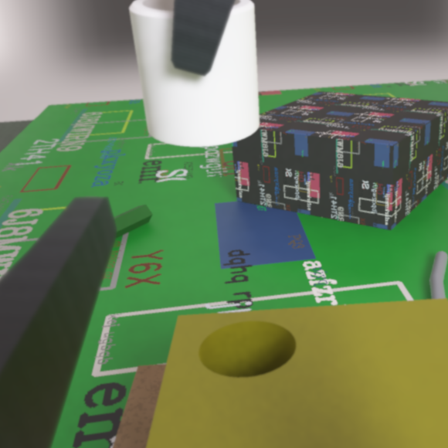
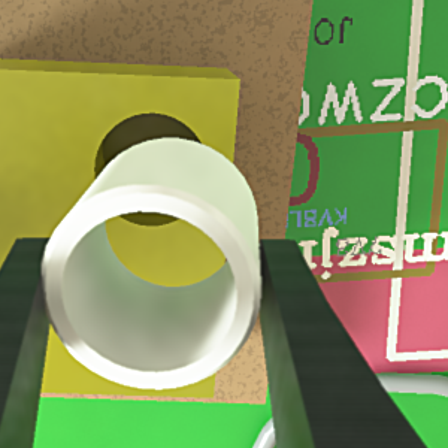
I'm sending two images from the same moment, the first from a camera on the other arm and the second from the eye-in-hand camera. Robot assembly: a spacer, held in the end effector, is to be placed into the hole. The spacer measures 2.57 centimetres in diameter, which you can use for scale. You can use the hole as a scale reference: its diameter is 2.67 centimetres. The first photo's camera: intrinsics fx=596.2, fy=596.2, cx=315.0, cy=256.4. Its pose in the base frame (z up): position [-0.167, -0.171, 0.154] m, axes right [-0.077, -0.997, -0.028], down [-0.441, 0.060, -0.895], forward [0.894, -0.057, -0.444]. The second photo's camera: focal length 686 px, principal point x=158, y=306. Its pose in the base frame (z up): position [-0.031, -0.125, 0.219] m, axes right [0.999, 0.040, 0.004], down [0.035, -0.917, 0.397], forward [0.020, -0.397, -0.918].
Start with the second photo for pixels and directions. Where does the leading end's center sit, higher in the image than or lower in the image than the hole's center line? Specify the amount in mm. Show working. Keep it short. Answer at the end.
Leading end at x=171, y=224, hole at x=151, y=171
Gap along the axis ≈ 60.9 mm
Pushed straight in, it lands at x=165, y=148
Its miss has a component of 22.7 px up in the image
Scale that way ≈ 4.3 px/mm
Offset = 22.7 / 4.3 = 5.3 mm
Answer: 5.3 mm higher
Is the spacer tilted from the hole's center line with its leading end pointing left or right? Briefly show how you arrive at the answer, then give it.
Leading end at x=171, y=224
20 mm back along its center line: x=155, y=274
If it were straight, that would be at x=174, y=271
The difference has a component of 19.6 px left
At about 8.09 px/mm, that's 19.6 / 8.09 = 2.4 mm
Its rear end leans asin(2.4 / 20) = 7° that way, so its leading end points right
Answer: right
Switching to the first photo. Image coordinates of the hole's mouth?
x=247, y=347
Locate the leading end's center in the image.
x=204, y=124
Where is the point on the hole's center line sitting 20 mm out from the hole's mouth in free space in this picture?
x=241, y=283
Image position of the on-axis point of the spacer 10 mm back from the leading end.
x=200, y=82
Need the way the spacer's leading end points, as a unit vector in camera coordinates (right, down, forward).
[-0.01, 0.84, 0.55]
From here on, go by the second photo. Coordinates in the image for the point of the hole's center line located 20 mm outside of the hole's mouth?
x=150, y=192
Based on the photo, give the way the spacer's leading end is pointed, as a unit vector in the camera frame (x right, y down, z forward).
[0.12, -0.41, 0.90]
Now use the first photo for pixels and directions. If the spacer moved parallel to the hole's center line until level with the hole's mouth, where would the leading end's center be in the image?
x=228, y=341
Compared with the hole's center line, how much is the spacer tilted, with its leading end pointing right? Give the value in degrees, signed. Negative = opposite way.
-1
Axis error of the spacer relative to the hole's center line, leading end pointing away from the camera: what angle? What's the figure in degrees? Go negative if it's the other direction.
7
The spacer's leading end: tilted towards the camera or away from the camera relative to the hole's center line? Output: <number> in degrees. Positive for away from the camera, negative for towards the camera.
7
